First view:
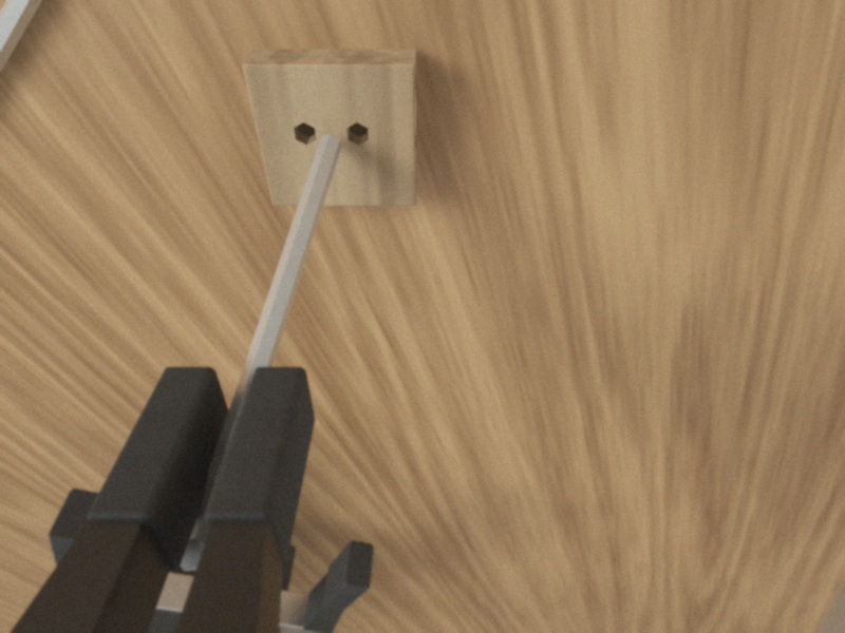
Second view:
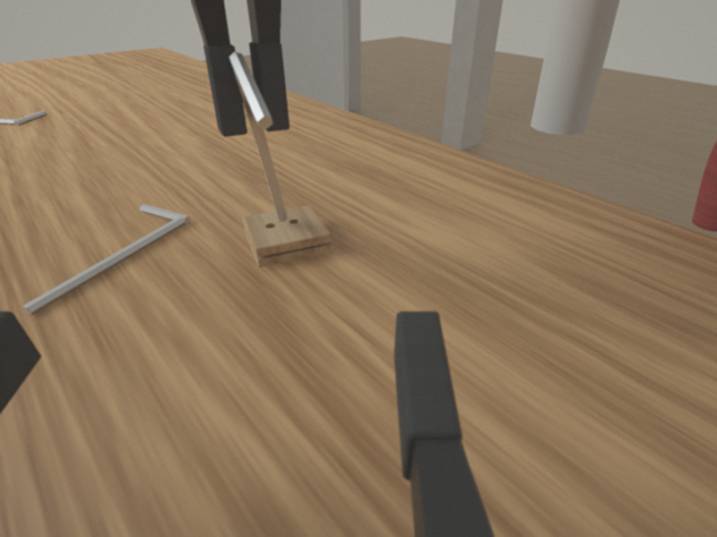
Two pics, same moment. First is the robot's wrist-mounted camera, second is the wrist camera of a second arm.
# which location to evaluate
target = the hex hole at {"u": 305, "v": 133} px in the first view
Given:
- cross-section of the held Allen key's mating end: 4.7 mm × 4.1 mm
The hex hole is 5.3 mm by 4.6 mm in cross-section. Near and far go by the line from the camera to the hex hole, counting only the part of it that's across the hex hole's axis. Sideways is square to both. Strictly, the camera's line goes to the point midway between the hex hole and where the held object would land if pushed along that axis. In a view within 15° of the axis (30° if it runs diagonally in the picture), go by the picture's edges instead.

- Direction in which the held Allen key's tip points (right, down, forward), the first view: [0.19, -0.90, 0.39]
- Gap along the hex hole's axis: 2.8 mm
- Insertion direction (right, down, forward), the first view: [0.00, -0.68, 0.73]
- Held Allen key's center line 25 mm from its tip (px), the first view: (299, 239)
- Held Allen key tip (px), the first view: (332, 140)
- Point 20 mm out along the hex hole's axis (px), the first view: (287, 179)
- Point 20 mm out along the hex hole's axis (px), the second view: (265, 186)
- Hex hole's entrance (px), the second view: (270, 225)
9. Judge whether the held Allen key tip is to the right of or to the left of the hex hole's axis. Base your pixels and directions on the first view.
Right
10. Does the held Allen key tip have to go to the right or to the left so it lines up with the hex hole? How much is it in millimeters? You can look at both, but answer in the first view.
5.7 mm left
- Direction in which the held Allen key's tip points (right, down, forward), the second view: [0.02, 0.49, 0.87]
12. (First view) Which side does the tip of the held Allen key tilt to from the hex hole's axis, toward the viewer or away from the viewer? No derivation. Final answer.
Toward
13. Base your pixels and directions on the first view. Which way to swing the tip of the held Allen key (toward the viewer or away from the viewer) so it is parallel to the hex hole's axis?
Away
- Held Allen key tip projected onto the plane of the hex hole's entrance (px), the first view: (333, 134)
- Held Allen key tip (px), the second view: (282, 218)
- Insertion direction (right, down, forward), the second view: [0.00, 0.83, 0.57]
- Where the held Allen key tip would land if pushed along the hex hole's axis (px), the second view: (283, 223)
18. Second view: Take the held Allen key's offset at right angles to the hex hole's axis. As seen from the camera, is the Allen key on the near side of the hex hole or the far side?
far
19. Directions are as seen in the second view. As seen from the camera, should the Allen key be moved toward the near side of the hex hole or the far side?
near
